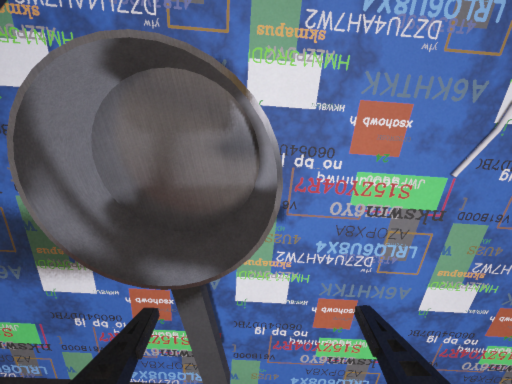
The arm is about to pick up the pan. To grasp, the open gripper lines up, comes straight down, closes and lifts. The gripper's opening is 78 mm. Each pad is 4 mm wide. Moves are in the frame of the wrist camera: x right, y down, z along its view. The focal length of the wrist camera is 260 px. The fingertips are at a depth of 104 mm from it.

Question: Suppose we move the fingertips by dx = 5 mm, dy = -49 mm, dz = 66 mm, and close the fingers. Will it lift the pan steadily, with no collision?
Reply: No

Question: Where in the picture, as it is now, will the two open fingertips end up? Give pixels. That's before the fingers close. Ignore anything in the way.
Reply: (203, 189) and (323, 188)

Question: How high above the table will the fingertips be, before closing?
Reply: 56 mm

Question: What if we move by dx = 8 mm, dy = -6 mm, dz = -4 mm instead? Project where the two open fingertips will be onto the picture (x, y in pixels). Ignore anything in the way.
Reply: (175, 301) and (377, 299)

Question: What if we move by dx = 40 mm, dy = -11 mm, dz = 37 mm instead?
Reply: (258, 259) and (402, 257)

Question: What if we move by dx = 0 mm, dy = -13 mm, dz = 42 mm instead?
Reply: (187, 254) and (325, 253)

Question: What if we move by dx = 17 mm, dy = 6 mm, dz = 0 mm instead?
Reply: (202, 326) and (397, 324)

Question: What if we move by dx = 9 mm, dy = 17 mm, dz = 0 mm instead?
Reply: (182, 352) and (377, 350)
